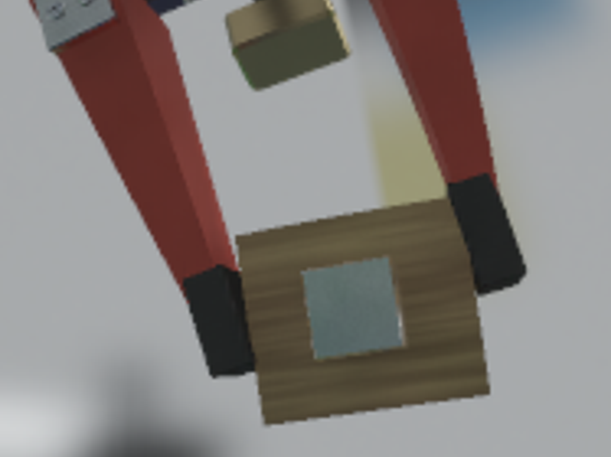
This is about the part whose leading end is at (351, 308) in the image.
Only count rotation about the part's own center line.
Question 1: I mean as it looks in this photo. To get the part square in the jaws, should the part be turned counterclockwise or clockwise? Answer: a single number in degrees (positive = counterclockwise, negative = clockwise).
9

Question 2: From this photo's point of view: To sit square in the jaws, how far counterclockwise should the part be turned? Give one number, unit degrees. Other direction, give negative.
9
